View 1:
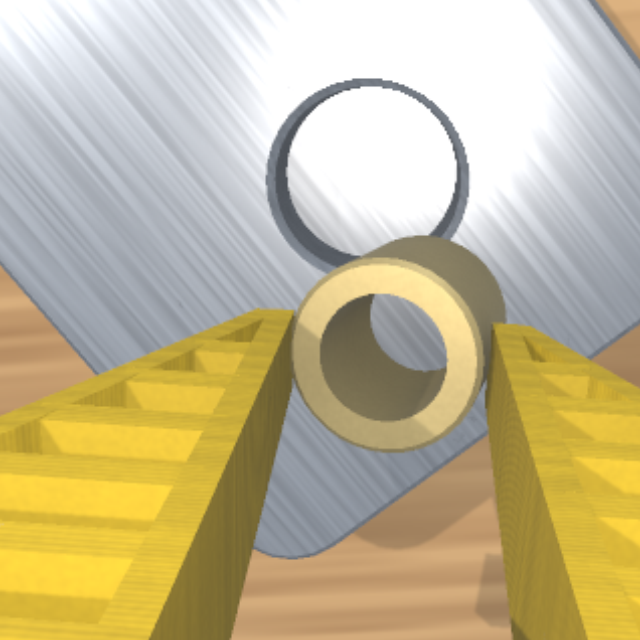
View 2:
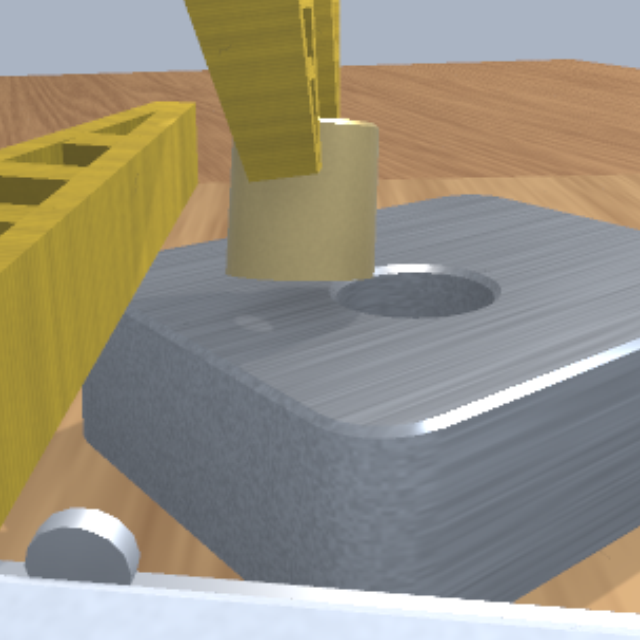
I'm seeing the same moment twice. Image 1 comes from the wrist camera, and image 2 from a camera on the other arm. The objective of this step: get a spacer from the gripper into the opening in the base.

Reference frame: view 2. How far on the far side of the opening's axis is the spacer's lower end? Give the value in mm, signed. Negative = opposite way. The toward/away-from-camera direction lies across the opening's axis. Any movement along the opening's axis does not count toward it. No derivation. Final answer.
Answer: -8
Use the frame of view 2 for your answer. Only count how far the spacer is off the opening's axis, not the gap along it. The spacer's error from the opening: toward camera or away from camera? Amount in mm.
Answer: Toward camera, 8 mm.
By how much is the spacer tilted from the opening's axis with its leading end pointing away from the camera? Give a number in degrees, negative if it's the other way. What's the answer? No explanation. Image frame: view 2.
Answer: -12.2
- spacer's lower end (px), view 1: (422, 318)
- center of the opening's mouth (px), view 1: (367, 182)
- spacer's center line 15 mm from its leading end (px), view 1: (400, 339)
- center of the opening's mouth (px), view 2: (415, 288)
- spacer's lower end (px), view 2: (300, 274)
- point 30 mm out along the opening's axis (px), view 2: (416, 121)
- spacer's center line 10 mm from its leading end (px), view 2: (303, 214)
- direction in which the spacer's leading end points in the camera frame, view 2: [-0.03, 0.99, -0.11]
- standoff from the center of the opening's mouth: 5 mm
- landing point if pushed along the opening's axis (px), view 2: (300, 305)
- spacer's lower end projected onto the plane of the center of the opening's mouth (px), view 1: (422, 309)
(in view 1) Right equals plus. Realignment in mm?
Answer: -8 mm
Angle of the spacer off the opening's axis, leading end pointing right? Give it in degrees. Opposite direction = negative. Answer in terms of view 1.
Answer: +12.2
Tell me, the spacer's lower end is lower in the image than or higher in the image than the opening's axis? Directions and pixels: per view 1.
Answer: lower
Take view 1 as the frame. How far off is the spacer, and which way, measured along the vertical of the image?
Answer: 20 mm toward the bottom
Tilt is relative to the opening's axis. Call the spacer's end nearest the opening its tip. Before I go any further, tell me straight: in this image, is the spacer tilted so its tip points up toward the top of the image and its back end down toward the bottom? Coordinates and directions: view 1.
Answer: No
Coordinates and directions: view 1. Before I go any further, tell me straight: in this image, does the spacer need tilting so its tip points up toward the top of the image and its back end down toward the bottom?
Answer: Yes
